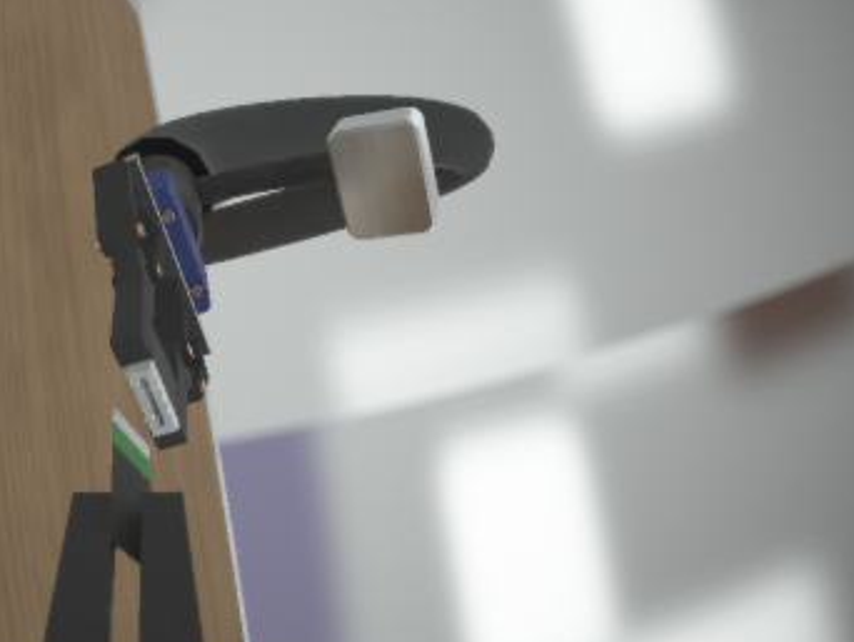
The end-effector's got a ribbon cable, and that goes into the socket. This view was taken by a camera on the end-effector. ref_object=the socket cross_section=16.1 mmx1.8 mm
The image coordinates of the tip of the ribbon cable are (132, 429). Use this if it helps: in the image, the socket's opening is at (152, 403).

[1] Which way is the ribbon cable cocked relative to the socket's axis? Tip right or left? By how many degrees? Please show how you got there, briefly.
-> Tip at (132, 429)
30 mm back along its center line: (132, 542)
If it were straight, that would be at (122, 522)
The difference has a component of 11.3 px right
At about 5.44 px/mm, that's 11.3 / 5.44 = 2.1 mm
Its tail end leans asin(2.1 / 30) = 4° that way, so its tip points left
So: 4° left

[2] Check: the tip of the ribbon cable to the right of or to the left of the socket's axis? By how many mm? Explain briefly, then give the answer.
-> Tip at (132, 429), socket at (152, 403)
Gap along the axis ≈ 26.9 mm
Pushed straight in, it lands at (138, 369)
Its miss has a component of 17.0 px left
Scale that way ≈ 3.83 px/mm
Offset = 17.0 / 3.83 = 4.4 mm
So: 4.4 mm left

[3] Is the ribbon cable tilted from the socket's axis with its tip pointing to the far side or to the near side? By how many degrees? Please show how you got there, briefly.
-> If it were straight, the ribbon cable would be seen about 36° from end-on
It's seen about 47° from end-on
Its tail end leans 47 - 36 = 11° to the far side, so its tip points to the near side
So: 11° to the near side

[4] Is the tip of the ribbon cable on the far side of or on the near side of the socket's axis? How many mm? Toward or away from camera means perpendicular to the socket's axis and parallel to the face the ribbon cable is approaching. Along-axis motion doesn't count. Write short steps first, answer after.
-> Tip at (132, 429), socket at (152, 403)
Gap along the axis ≈ 26.9 mm
Pushed straight in, it lands at (138, 369)
Its miss has a component of 33.6 px to the near side
Scale that way ≈ 3.25 px/mm
Offset = 33.6 / 3.25 = 10.3 mm
So: 10.3 mm to the near side

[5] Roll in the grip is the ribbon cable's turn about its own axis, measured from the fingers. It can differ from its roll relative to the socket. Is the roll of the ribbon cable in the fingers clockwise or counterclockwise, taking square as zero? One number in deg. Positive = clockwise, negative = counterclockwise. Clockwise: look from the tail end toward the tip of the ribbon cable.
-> -29
